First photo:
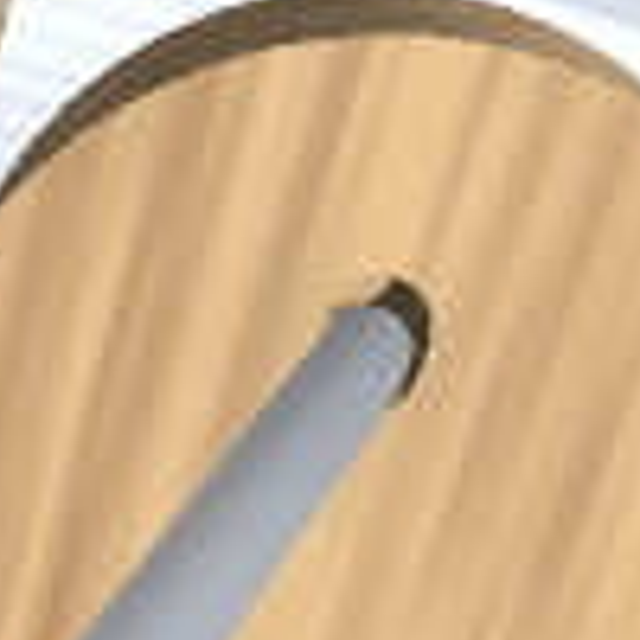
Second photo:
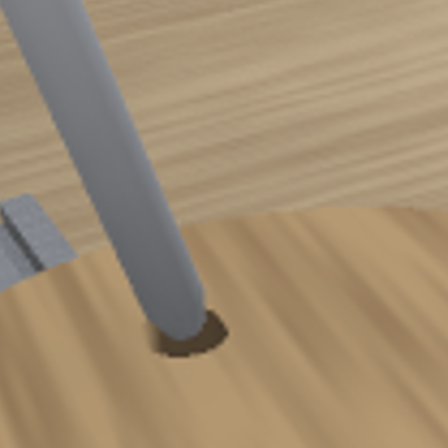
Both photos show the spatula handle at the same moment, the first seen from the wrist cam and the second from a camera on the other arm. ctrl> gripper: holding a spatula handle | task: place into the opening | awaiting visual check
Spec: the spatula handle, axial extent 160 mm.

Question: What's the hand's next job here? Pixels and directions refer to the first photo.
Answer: Tilt the spatula handle's back end 17 degrees to the right and 8 degrees toward the top of the picture, pivoting on its leading end. Twist it 3 degrees anticlockwise, as seen from its back end. Then push it straight in.

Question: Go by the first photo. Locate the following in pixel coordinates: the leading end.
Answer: [377, 342]

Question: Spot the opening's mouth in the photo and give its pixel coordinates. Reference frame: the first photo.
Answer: [373, 344]

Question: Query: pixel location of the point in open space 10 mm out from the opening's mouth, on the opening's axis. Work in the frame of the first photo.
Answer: [380, 379]

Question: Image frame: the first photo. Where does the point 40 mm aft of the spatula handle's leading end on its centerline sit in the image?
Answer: [199, 584]

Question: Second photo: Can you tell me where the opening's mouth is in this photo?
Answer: [183, 331]

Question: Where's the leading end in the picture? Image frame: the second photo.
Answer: [182, 320]

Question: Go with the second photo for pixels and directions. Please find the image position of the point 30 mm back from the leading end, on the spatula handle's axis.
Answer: [68, 63]

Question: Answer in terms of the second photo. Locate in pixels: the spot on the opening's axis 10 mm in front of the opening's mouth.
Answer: [169, 234]

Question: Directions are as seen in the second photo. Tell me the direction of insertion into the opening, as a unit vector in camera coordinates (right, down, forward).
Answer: [0.07, 0.86, 0.50]

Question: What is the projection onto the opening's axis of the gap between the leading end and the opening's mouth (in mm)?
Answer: 0.9 mm

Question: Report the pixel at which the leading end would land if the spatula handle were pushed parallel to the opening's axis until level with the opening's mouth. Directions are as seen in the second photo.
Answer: [184, 329]

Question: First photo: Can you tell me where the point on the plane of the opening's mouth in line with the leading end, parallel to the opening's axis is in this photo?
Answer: [376, 339]
